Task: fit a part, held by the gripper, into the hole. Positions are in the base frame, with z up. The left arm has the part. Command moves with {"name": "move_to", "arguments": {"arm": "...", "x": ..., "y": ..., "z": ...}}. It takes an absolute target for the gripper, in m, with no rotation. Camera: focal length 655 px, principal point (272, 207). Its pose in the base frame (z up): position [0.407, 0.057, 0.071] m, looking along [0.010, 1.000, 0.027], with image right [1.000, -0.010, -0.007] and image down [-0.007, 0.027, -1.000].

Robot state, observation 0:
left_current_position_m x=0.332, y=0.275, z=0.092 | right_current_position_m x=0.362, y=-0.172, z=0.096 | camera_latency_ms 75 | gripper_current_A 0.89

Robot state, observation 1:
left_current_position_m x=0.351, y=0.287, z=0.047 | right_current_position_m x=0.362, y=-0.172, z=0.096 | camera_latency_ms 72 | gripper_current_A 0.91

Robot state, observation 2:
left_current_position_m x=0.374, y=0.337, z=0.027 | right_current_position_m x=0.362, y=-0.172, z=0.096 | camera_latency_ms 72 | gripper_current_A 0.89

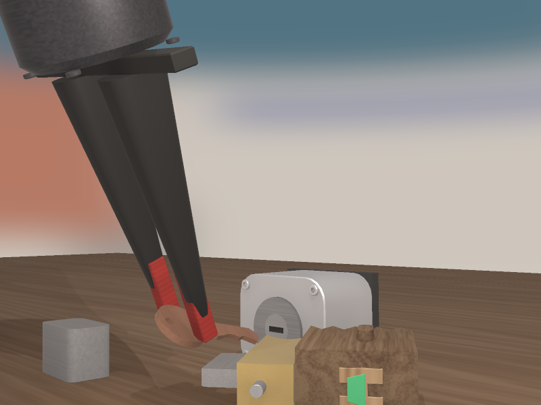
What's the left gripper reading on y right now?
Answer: 0.337 m

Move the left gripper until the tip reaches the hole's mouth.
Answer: {"name": "move_to", "arguments": {"arm": "left", "x": 0.383, "y": 0.345, "z": 0.029}}
